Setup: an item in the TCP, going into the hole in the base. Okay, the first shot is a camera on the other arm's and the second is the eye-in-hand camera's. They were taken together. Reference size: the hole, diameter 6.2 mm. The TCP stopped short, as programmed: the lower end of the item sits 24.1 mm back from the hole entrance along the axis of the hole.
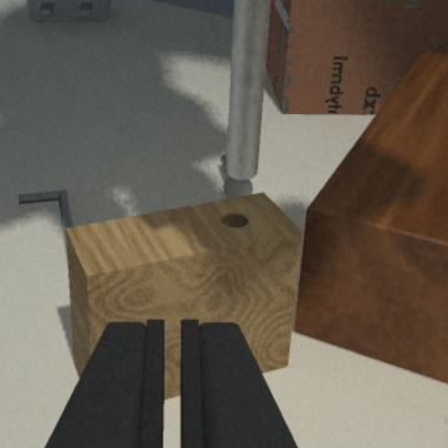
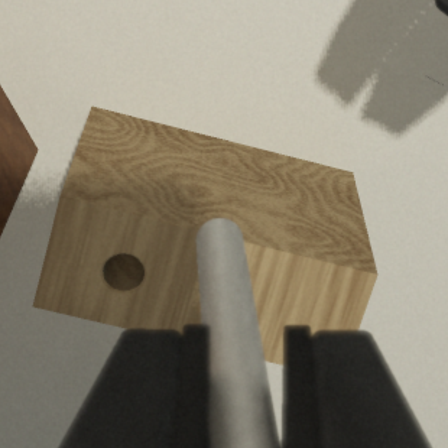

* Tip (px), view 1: (241, 173)
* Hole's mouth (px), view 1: (234, 219)
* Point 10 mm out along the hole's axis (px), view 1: (236, 180)
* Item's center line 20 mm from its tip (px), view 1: (247, 74)
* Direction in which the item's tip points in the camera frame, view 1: [-0.01, 0.85, 0.53]
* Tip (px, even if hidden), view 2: (219, 238)
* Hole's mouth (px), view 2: (123, 273)
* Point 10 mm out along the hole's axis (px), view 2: (116, 307)
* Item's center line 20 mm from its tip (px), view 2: (228, 310)
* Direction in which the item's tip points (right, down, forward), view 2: [-0.08, -0.24, 0.97]
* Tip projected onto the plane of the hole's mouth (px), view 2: (221, 162)
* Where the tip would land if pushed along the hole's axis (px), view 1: (235, 280)
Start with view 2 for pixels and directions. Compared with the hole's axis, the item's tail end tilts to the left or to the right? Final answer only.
Right
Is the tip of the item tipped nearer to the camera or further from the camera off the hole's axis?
Further
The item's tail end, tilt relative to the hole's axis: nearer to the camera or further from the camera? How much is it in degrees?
Nearer, 5°
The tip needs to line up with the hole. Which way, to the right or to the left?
Left
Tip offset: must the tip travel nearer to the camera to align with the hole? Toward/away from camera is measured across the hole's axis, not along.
No
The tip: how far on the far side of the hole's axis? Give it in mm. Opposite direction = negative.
-19.5
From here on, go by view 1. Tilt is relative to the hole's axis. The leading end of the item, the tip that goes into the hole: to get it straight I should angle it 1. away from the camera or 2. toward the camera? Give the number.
2
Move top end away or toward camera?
away
